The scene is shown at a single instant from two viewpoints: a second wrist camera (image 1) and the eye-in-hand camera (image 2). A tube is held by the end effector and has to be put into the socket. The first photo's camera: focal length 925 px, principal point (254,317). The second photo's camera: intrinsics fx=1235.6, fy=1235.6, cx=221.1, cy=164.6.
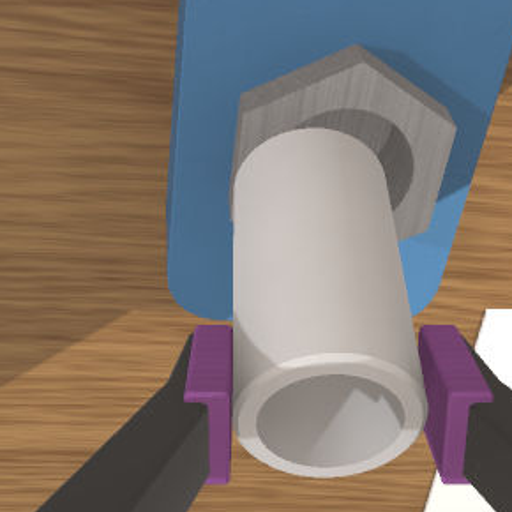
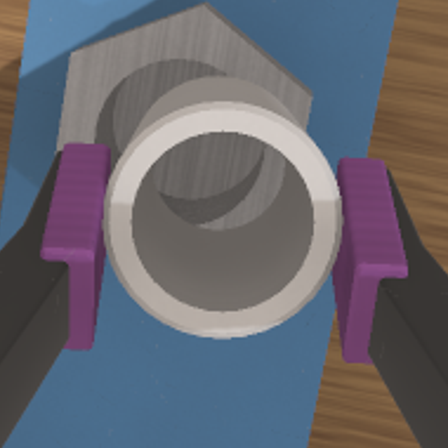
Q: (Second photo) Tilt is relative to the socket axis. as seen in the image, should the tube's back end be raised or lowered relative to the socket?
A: it should be lowered.

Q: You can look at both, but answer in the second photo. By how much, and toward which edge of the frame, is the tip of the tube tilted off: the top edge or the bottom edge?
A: 4° toward the bottom edge

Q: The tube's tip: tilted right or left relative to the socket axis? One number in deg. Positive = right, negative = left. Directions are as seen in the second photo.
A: -4

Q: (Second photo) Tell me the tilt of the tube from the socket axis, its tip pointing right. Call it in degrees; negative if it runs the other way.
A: -4

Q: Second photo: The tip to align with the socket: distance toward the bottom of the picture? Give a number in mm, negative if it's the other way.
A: -2
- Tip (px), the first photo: (309,192)
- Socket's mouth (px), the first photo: (340,175)
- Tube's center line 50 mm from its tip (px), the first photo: (328,400)
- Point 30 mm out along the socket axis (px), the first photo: (367,270)
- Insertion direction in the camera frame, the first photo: [-0.08, -0.65, 0.76]
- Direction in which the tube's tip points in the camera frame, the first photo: [-0.01, -0.71, 0.71]
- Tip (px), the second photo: (218,164)
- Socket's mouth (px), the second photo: (179,144)
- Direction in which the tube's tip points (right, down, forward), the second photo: [-0.01, -0.13, 0.99]
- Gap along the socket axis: 8 mm
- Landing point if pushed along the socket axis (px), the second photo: (221,155)
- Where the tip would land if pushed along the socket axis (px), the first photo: (304,171)
